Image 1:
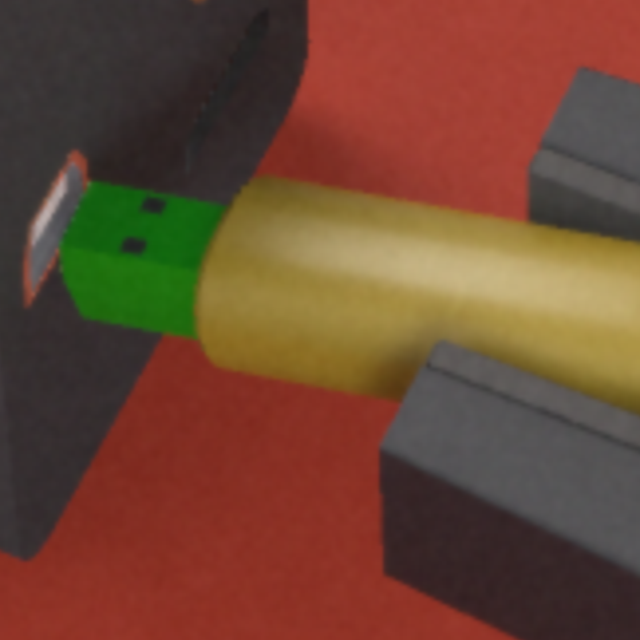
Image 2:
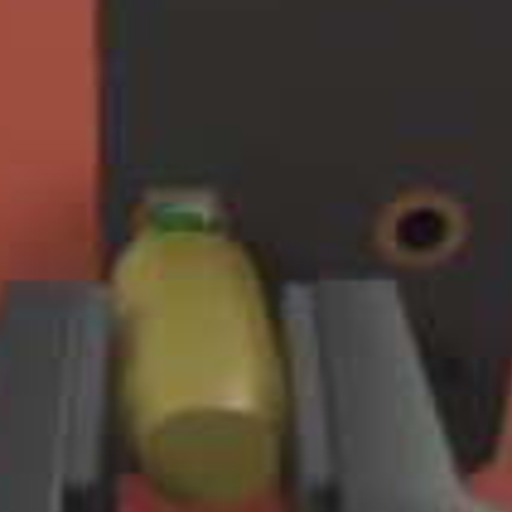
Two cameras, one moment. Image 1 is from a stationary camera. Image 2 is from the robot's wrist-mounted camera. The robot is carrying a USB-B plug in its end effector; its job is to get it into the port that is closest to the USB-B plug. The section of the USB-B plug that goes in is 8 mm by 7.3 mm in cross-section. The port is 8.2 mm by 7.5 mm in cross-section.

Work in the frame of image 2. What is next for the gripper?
Swing the USB-B plug's back end 3° left and 15° away from the camera, pivoting on its tip. Shift the USB-B plug 0.7 mm toward the camera. Then guide it straight in.
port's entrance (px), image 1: (55, 221)
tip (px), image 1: (87, 241)
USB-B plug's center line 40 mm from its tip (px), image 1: (599, 338)
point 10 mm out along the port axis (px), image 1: (182, 271)
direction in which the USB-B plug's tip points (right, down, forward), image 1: [-0.93, -0.14, 0.35]
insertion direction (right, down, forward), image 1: [-0.92, -0.34, 0.17]
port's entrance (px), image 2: (181, 225)
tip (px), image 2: (178, 244)
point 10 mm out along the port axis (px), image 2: (180, 278)
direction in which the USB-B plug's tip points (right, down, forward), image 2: [-0.14, -0.30, 0.94]
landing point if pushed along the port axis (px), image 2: (178, 230)
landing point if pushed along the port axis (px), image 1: (54, 228)
